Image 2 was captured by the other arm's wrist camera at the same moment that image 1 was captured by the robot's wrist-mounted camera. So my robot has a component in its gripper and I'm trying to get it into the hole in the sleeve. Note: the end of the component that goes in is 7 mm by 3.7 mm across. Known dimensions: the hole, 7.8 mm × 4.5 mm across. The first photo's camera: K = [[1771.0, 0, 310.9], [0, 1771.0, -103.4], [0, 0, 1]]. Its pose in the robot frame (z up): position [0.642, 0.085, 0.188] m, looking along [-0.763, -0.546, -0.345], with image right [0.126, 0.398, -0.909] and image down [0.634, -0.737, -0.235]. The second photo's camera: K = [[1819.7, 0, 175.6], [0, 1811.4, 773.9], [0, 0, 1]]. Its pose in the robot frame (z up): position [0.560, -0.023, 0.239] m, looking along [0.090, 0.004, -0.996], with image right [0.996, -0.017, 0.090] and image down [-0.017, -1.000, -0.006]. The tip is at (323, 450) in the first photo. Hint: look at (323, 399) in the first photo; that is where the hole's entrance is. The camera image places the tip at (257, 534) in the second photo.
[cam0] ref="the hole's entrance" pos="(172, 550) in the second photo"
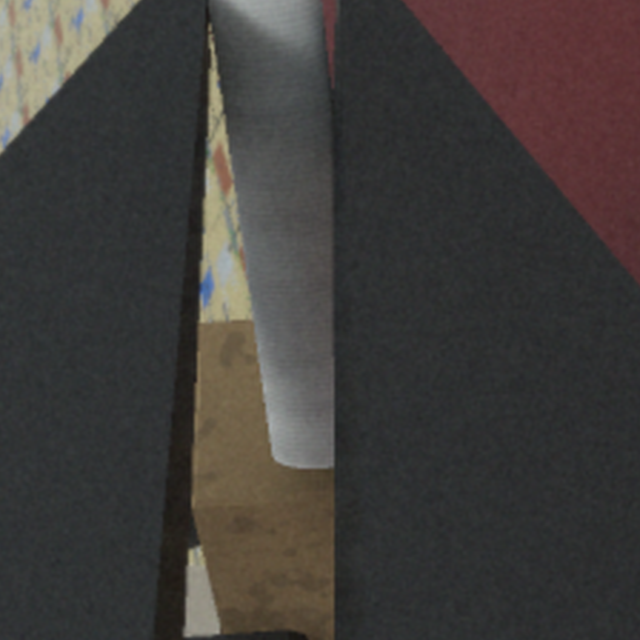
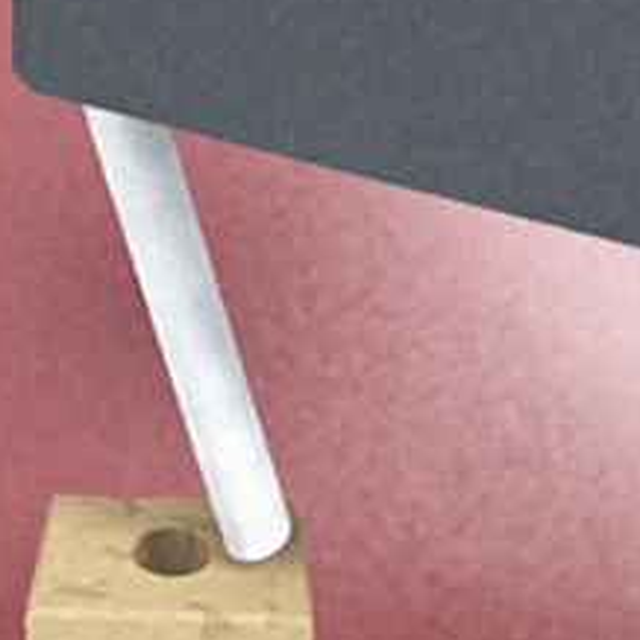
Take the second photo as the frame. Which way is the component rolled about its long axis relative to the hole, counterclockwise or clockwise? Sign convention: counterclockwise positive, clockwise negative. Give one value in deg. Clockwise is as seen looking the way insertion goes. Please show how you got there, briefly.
Across its tip, its midline runs from (226, 542) to (289, 525)
Matched to the hole, that would run from (226, 543) to (289, 525)
So it's rolled about 1° clockwise
Answer: -1
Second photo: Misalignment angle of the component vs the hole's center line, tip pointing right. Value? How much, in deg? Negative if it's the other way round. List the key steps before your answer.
Tip at (257, 534)
20 mm back along its center line: (149, 189)
If it were straight, that would be at (276, 170)
The difference has a component of 126.3 px left
At about 19.35 px/mm, that's 126.3 / 19.35 = 6.5 mm
Its tail end leans asin(6.5 / 20) = 19° that way, so its tip points right
Answer: 19
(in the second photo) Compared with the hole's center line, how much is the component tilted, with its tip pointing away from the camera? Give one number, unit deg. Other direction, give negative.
2
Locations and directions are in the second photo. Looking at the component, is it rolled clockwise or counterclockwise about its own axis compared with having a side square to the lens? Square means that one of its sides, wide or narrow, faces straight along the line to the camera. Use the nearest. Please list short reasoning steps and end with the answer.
Across its tip, its midline runs from (226, 542) to (289, 525)
Square to the camera, that would run from (226, 544) to (289, 524)
So it's rolled about 6° clockwise
Answer: Clockwise
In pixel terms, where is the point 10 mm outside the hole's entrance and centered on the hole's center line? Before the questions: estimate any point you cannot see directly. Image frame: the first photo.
(311, 313)
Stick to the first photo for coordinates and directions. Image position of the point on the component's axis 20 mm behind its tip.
(290, 196)
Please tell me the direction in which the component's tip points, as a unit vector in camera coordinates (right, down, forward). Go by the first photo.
[0.11, 0.93, 0.36]
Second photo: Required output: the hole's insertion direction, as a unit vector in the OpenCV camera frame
[-0.03, 0.88, 0.47]
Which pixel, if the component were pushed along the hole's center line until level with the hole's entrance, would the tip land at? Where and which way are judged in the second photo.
(256, 553)
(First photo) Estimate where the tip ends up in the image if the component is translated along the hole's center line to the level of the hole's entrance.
(324, 459)
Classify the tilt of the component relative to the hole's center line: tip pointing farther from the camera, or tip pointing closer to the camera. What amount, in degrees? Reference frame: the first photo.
19° closer
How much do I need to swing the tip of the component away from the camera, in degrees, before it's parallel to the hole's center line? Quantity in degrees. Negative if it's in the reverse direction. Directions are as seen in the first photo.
19
